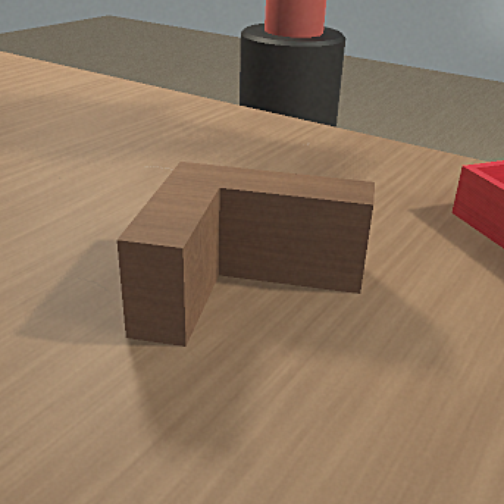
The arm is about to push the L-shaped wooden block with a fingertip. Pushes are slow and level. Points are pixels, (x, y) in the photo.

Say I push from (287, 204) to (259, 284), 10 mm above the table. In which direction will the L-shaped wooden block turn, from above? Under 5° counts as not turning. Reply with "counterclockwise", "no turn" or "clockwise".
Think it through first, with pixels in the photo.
In the photo, it goes mostly down.
The center of mass is at (235, 238). Projected to the push's height, it's at (235, 257).
The push's line passes right of the center of mass.
Pushing down, right of the center of mass, turns it clockwise.
Answer: clockwise
